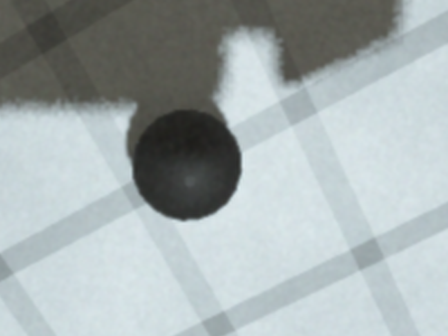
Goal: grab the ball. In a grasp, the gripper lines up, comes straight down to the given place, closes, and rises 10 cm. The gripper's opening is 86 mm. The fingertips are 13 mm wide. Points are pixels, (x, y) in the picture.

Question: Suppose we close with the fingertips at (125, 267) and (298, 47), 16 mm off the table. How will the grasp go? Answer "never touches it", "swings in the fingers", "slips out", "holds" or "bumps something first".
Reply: holds
